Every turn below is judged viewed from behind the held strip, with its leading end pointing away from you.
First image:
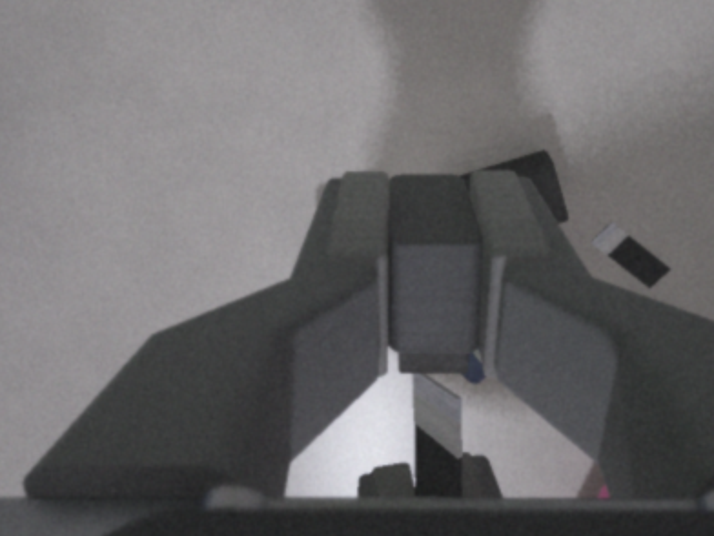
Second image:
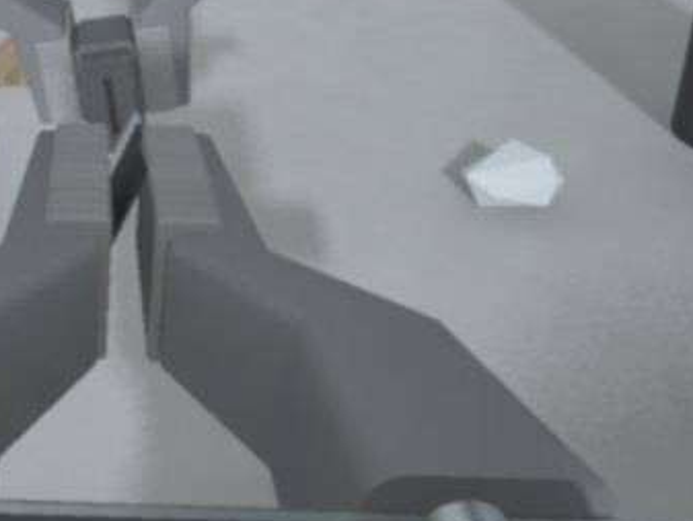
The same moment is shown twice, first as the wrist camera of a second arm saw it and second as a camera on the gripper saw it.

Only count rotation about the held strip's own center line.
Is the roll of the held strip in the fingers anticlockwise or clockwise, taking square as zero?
clockwise

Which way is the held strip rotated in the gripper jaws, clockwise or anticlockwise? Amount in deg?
24° clockwise
